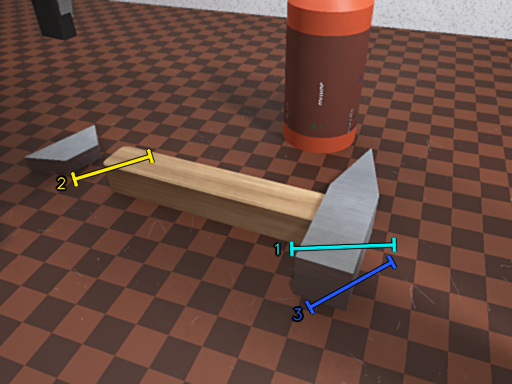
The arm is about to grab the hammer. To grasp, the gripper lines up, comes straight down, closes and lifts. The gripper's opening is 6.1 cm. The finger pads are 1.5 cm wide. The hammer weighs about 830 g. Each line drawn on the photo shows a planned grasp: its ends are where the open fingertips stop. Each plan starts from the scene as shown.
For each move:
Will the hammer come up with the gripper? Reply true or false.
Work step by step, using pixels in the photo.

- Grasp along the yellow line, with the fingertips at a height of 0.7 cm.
Open fingertips: (74, 179) and (150, 156)
Way in: clear.
The fingers overlap it by 1.6 cm from their tips.
They meet a corner or a slope.
That's too steep for friction to hold.
Answer: false

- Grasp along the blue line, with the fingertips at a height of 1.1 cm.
Open fingertips: (309, 307) and (391, 262)
Way in: clear.
The fingers overlap it by 2.1 cm from their tips.
They meet a corner or a slope.
That's too steep for friction to hold.
Answer: false
